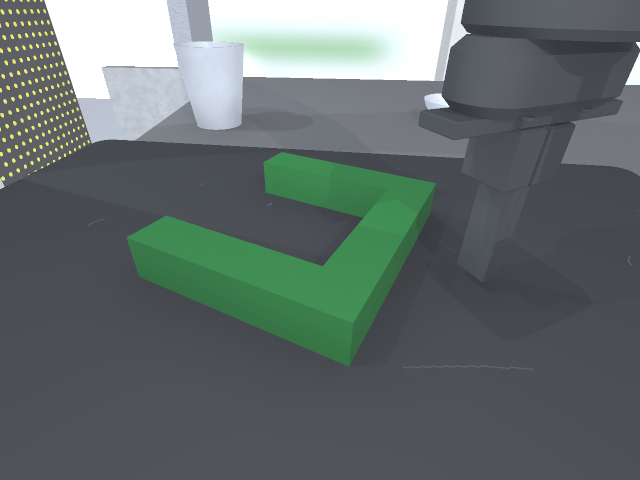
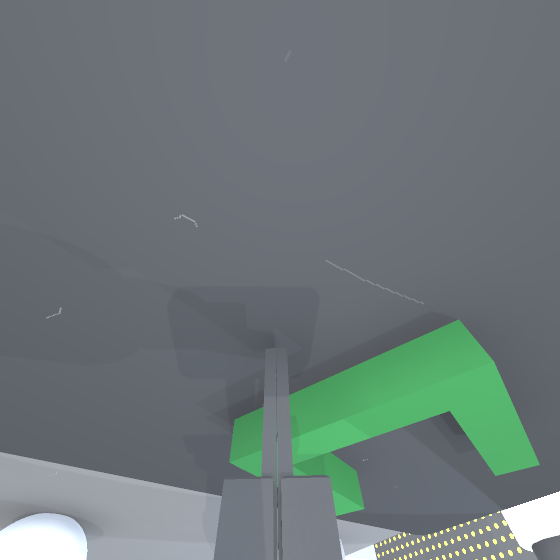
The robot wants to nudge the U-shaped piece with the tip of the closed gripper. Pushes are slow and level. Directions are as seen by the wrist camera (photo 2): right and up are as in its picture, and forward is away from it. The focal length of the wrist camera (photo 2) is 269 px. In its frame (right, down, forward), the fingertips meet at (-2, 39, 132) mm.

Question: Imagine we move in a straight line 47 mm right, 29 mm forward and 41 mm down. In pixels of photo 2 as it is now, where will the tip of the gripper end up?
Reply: (355, 412)

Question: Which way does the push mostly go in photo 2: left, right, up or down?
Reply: right

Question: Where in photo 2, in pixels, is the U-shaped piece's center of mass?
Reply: (372, 433)

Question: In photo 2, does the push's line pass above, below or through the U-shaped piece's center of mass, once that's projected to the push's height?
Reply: Through it

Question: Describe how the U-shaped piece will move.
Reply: It slides along with almost no turn.

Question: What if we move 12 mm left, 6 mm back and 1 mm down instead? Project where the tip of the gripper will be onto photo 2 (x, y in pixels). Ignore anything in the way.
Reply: (250, 364)

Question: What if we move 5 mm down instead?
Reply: (276, 369)

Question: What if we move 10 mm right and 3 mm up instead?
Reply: (297, 353)

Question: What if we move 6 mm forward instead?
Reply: (276, 355)

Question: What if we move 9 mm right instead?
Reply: (294, 358)

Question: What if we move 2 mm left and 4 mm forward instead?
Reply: (273, 356)
